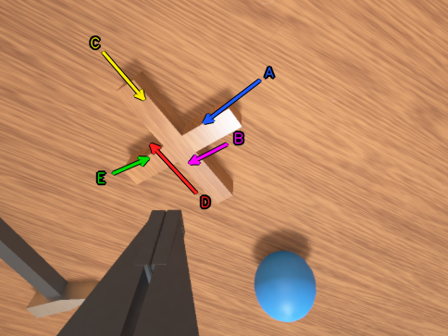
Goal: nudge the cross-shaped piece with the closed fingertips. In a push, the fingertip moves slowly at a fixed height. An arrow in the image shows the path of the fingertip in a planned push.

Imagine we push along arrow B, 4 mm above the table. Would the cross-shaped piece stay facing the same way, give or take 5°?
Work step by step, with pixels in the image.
The push goes from (226, 144) to (190, 162).
In the image, it goes mostly left.
The center of mass is at (182, 142). Projected to the push's height, it's at (183, 138).
The push's line passes below the center of mass.
Pushing left, below the center of mass, turns it clockwise.
Answer: No
